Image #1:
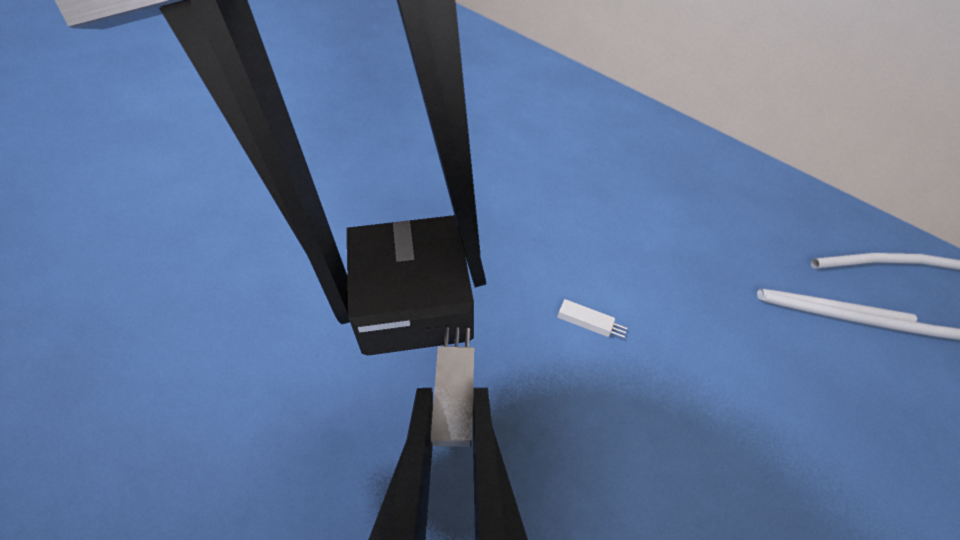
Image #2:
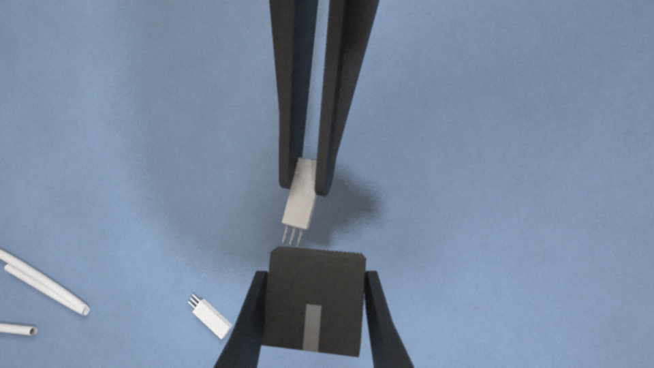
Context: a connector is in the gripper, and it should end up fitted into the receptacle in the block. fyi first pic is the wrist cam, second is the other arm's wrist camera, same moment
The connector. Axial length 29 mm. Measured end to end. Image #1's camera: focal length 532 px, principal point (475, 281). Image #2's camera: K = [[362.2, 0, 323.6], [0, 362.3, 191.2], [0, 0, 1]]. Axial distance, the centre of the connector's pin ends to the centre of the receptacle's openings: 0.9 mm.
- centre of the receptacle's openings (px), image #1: (438, 327)
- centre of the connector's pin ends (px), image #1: (457, 328)
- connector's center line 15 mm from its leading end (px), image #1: (454, 383)
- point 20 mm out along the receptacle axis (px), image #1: (449, 403)
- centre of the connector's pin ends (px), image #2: (290, 244)
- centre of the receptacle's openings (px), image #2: (303, 248)
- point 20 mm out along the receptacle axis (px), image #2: (308, 188)
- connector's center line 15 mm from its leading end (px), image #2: (301, 201)
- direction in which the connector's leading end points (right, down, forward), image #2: [-0.25, 0.97, -0.07]
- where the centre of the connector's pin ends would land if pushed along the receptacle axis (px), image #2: (290, 247)
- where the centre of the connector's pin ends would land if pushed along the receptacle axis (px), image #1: (456, 325)
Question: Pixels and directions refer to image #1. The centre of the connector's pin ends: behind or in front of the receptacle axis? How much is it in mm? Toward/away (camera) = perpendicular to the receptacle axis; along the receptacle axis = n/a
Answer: 0.6 mm behind
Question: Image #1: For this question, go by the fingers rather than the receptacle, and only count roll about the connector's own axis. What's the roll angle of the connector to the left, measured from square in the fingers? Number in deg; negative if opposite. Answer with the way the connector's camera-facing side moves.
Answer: 0
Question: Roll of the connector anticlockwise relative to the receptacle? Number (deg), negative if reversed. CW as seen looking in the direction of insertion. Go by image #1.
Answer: -1
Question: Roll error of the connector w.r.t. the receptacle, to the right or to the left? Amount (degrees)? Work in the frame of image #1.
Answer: 1 degree right
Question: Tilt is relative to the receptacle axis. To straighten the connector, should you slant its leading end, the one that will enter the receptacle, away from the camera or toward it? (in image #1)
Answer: toward
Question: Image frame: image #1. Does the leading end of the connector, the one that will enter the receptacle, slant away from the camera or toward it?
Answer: away
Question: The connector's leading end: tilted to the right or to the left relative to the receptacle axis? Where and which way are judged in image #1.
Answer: right
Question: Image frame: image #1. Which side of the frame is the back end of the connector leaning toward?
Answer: Left
